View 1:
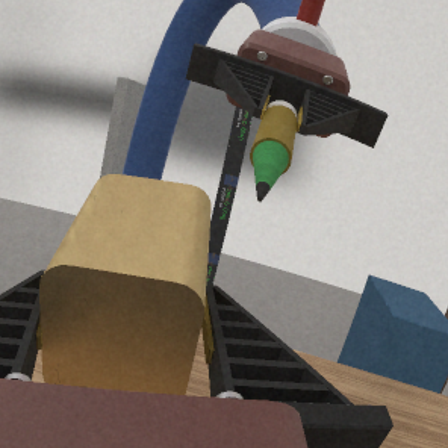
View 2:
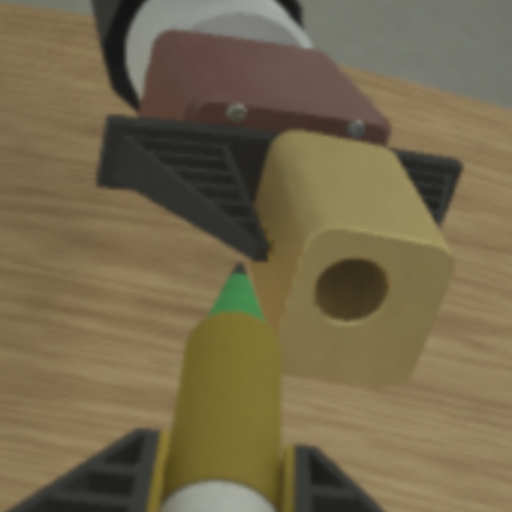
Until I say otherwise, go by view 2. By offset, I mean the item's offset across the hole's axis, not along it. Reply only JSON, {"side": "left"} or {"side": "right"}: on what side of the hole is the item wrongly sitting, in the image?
{"side": "left"}

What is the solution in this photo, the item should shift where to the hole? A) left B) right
B

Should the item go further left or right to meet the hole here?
right

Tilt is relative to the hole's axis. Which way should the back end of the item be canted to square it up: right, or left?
It should be canted right.

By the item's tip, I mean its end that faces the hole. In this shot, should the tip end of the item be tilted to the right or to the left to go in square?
It should be tilted to the left.

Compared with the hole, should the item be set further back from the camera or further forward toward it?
Further back

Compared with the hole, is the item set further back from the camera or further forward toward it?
Further forward

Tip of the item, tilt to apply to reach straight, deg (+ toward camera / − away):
9°

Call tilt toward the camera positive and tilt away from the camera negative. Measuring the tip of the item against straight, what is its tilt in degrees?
-9°
